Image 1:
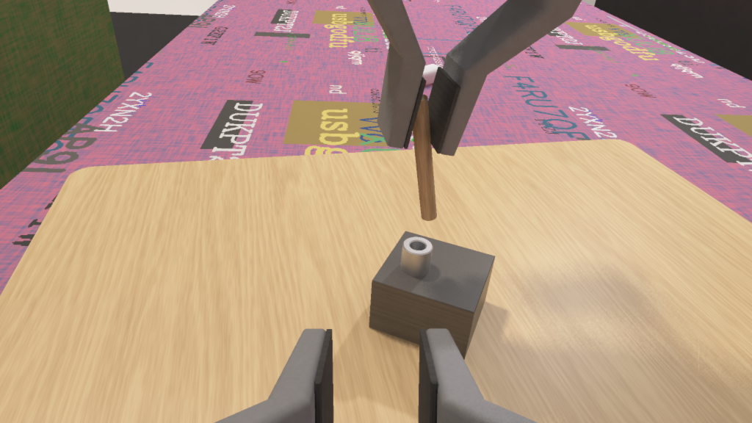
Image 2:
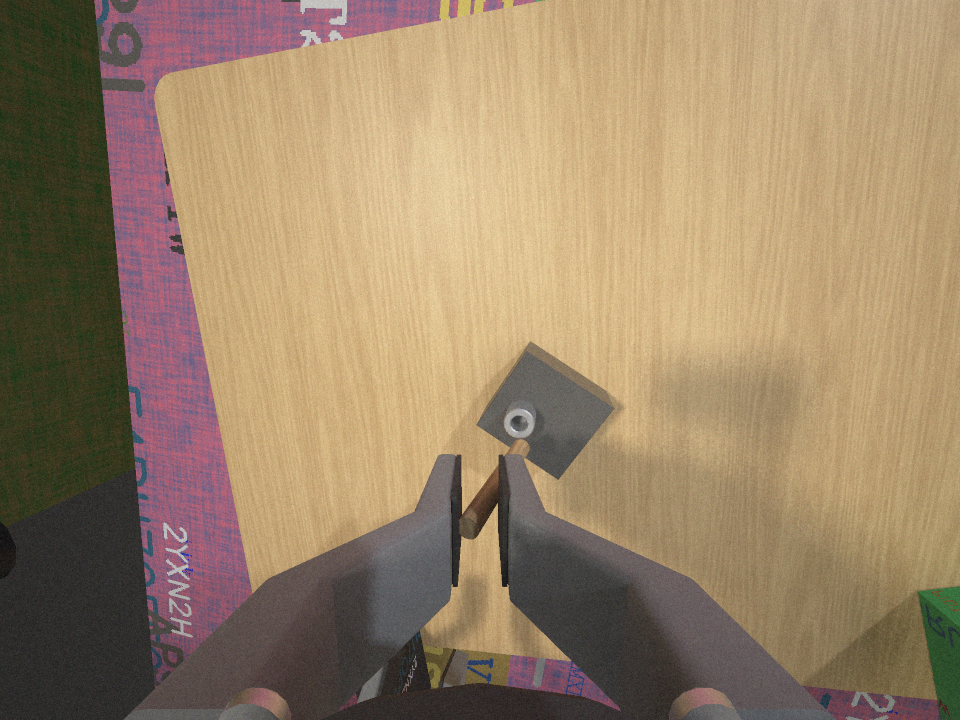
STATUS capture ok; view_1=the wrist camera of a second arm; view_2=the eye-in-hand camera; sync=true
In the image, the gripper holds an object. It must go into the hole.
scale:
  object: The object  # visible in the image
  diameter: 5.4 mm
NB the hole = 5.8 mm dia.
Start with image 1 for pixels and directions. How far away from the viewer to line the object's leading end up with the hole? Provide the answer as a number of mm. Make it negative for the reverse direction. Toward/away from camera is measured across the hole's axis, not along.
1.7

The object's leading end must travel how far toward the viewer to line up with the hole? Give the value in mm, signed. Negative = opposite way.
-1.7

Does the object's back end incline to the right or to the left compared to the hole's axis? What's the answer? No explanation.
Left

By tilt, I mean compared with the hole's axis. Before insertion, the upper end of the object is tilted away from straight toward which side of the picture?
Left

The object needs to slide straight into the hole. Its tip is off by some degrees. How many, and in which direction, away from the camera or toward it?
5 degrees, away from the camera.

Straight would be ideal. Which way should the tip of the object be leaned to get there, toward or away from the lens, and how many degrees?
Toward the lens, 5°
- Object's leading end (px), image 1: [429, 216]
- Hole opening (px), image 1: [417, 245]
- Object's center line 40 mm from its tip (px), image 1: [419, 109]
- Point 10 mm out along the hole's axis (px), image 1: [420, 222]
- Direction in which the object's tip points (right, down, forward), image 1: [0.13, 0.80, 0.58]
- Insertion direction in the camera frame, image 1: [-0.05, 0.84, 0.54]
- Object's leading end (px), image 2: [521, 447]
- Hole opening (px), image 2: [518, 424]
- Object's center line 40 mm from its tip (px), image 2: [474, 518]
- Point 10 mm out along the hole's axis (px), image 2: [516, 434]
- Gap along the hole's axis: 14.1 mm
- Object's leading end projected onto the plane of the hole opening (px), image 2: [524, 430]
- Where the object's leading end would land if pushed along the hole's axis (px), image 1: [424, 248]
